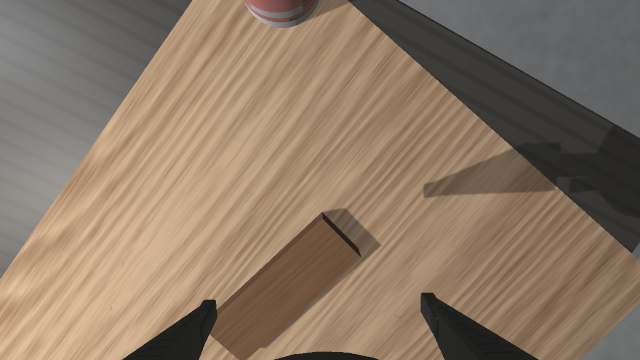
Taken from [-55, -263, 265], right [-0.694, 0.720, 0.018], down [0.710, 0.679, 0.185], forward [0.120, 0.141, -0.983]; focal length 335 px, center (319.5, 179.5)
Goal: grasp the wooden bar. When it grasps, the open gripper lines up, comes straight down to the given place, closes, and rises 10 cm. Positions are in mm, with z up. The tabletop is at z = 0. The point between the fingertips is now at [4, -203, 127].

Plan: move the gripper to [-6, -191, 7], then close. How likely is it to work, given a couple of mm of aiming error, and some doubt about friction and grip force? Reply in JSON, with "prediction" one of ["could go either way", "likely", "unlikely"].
{"prediction": "unlikely"}

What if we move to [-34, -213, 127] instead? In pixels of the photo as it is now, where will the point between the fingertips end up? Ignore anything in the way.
[364, 231]

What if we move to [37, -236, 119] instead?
[220, 299]
